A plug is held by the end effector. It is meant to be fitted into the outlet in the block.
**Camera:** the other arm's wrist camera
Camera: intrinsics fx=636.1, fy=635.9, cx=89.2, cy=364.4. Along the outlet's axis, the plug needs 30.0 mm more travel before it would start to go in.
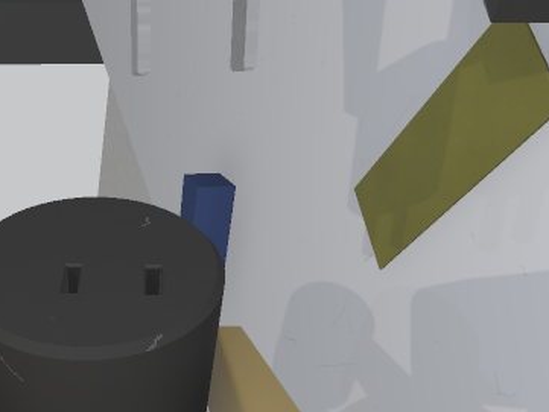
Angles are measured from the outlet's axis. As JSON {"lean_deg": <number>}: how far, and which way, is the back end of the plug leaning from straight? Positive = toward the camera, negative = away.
{"lean_deg": -20.5}
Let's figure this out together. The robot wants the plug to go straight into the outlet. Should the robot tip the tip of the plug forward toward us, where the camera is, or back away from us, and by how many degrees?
Back away from us, 20.5 degrees.
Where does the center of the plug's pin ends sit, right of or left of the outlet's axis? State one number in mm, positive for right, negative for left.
+9.9
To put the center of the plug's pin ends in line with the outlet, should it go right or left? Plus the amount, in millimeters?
Left, 9.9 mm
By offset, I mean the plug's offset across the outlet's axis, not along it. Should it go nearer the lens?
Yes
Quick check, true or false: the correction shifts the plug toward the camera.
True
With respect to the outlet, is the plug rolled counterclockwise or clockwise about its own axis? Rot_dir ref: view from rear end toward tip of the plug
Counterclockwise
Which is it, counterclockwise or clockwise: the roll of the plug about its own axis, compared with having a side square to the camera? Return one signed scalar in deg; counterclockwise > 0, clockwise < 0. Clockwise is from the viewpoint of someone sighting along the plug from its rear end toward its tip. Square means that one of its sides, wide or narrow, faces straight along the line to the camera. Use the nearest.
+11.6
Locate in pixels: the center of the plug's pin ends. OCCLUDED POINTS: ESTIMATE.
(191, 73)
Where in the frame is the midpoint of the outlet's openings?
(112, 278)
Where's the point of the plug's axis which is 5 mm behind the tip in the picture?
(192, 27)
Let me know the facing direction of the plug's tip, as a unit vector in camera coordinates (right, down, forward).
[0.04, 0.92, 0.40]
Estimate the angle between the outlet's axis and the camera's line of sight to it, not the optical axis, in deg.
53.5 degrees
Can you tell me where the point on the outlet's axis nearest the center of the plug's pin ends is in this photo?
(110, 80)
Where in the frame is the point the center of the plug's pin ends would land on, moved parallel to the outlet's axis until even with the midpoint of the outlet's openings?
(176, 272)
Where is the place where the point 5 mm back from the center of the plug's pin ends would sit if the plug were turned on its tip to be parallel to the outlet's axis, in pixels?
(195, 29)
